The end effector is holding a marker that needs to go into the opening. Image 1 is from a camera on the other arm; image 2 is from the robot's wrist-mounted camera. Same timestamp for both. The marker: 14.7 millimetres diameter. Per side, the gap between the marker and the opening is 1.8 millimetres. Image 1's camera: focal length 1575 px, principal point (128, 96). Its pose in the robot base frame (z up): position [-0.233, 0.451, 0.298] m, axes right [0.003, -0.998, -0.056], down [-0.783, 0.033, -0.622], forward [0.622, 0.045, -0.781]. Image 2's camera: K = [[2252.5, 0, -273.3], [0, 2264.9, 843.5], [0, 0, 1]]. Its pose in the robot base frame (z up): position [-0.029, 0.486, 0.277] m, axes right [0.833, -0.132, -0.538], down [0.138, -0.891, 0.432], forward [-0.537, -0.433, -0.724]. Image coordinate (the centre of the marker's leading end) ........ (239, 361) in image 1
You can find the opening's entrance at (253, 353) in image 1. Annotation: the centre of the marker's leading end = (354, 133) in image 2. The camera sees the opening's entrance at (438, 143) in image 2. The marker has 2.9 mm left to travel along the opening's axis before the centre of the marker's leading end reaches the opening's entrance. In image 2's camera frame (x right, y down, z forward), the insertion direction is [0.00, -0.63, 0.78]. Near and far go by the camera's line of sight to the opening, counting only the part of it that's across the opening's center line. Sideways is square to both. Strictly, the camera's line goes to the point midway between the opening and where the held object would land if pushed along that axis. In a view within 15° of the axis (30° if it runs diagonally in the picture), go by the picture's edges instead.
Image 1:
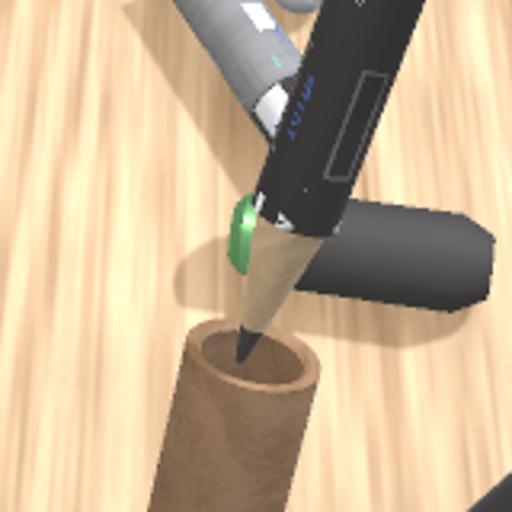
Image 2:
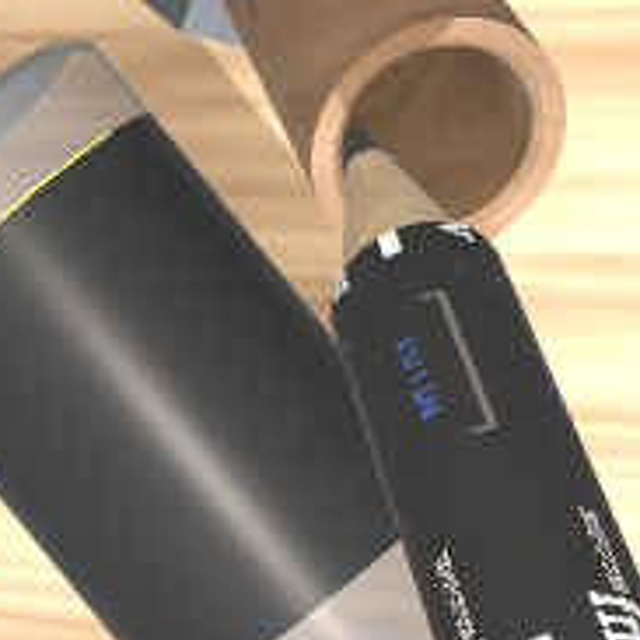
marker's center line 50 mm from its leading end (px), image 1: (337, 97)
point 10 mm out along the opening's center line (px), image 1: (265, 303)
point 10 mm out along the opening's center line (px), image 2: (464, 185)
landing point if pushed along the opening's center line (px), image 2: (347, 121)
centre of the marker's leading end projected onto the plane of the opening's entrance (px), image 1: (236, 375)

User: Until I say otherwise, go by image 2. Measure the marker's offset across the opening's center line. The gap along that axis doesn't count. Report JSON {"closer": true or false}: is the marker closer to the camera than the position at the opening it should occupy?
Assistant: {"closer": true}

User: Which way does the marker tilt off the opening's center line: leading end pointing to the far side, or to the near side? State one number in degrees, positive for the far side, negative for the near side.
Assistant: -4.7

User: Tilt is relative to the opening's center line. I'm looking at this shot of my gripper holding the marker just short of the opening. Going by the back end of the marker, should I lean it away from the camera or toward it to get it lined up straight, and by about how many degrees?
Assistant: Toward the camera, 4.7°

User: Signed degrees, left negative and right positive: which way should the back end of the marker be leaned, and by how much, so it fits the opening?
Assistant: +3.9°

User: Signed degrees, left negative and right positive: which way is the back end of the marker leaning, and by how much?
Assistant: -3.9°

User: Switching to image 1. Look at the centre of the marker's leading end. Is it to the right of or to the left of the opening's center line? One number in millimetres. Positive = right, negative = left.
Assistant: -2
